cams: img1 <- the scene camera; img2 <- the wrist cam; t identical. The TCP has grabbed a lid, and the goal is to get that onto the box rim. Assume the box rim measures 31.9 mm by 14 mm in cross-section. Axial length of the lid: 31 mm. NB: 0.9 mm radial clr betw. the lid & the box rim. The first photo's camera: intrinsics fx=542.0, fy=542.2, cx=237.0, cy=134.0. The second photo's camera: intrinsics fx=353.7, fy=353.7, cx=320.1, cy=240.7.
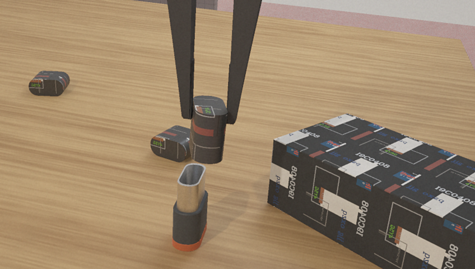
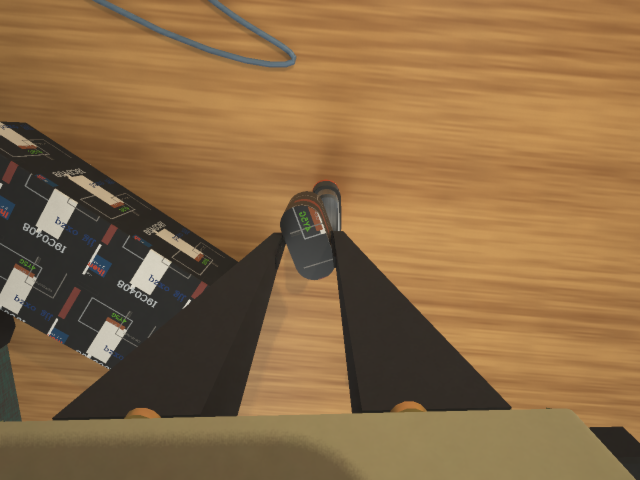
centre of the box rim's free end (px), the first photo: (191, 174)
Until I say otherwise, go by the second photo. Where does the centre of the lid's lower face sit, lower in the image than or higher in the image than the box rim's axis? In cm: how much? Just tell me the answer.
higher, 0.3 cm
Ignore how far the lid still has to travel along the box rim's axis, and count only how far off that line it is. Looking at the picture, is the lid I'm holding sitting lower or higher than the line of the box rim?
higher
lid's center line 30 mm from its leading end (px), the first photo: (209, 106)
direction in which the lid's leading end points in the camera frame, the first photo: [-0.11, 0.93, 0.36]
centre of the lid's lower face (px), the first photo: (205, 151)
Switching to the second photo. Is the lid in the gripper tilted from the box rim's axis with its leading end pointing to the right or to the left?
right
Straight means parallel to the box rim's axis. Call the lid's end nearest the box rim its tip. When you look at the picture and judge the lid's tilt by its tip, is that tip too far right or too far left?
The tip is too far right.
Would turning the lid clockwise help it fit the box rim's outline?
Yes.
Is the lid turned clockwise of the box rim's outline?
No.
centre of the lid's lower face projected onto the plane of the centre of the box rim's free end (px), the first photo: (204, 178)
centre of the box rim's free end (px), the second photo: (327, 220)
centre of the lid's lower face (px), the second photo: (312, 224)
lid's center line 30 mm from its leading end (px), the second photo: (308, 243)
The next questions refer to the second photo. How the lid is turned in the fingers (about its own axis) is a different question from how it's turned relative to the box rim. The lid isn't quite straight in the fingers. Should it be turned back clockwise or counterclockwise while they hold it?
It should be turned back clockwise, 18 degrees.
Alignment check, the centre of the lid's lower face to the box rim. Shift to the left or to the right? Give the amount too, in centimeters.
right, 0.9 cm
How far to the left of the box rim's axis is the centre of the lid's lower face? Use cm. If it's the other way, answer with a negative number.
+0.9
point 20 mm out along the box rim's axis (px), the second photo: (328, 229)
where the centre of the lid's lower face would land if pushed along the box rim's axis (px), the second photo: (312, 216)
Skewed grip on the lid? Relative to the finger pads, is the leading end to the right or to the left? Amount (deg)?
right, 2 deg
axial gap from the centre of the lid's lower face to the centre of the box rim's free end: 1.9 cm
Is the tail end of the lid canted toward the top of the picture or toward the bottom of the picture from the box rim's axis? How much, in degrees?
down, 3 deg
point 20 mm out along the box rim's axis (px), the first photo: (192, 146)
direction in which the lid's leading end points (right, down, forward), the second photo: [0.04, -0.34, 0.94]
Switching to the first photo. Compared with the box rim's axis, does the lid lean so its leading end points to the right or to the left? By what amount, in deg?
left, 3 deg
